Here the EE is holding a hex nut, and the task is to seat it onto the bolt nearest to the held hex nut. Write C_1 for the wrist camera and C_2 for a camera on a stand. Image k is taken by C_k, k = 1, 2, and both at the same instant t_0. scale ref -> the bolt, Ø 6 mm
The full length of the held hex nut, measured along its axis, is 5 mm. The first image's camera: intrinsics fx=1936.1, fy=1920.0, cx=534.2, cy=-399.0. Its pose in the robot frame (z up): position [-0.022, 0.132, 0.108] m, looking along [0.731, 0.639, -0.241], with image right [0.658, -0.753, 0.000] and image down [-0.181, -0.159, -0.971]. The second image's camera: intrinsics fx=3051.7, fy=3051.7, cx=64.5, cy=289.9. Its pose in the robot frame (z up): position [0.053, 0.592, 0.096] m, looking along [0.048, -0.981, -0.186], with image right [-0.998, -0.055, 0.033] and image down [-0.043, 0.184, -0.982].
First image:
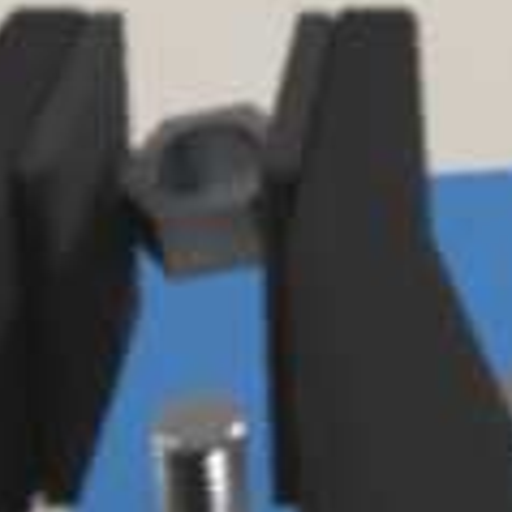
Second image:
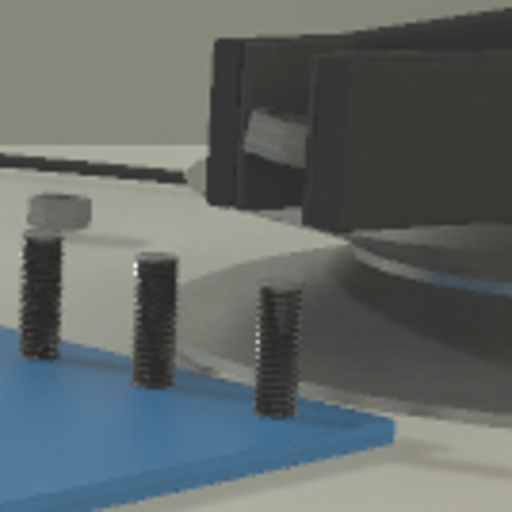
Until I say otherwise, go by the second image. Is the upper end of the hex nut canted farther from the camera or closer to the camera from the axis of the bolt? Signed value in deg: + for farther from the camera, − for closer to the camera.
0
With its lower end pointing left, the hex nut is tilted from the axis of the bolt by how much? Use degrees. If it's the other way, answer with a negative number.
+12
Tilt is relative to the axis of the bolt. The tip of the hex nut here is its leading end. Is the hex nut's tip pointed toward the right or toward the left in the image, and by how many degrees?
Toward the left, 12°
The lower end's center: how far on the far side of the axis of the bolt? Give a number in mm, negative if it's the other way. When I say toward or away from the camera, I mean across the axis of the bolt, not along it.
+2.7
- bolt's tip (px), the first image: (199, 417)
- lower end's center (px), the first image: (222, 223)
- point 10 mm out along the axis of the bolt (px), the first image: (192, 280)
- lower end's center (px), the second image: (283, 158)
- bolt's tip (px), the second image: (281, 281)
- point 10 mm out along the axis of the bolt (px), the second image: (284, 201)
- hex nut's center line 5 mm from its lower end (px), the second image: (293, 119)
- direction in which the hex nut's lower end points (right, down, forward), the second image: [-0.24, 0.95, 0.20]
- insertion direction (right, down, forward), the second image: [-0.03, 0.98, 0.19]
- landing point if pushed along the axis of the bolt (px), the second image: (278, 277)
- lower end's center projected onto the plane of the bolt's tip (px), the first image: (231, 433)
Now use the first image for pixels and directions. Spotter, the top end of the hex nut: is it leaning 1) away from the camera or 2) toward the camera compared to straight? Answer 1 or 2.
2
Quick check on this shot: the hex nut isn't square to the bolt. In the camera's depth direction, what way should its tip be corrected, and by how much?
Toward the camera, 7°
